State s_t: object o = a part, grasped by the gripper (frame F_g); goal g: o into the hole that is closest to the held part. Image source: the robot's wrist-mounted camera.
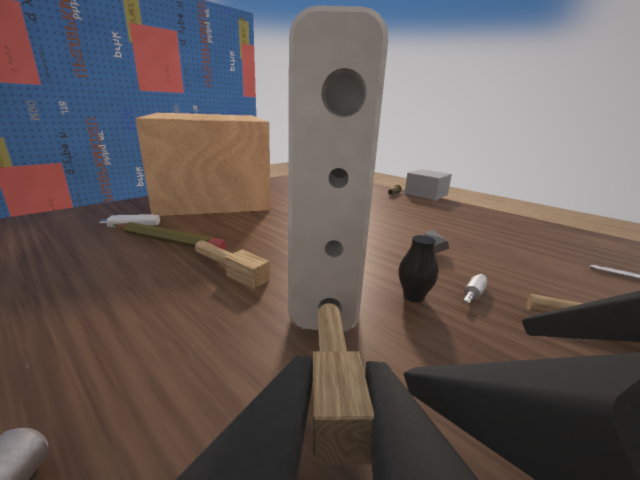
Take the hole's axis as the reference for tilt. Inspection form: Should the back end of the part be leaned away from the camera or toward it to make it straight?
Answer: The back end should be leaned 8° away from the camera.
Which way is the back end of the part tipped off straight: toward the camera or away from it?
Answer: The back end is tipped toward the camera.
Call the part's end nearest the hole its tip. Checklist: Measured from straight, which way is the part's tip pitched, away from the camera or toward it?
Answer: The tip is pitched 8° away from the camera.
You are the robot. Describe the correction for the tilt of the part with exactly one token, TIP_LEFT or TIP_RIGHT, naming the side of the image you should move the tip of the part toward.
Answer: TIP_RIGHT
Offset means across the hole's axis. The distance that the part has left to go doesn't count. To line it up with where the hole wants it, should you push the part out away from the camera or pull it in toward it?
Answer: Push out
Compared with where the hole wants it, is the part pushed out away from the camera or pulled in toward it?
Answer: Pulled in
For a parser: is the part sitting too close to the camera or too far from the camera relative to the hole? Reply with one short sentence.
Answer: It is too close to the camera.
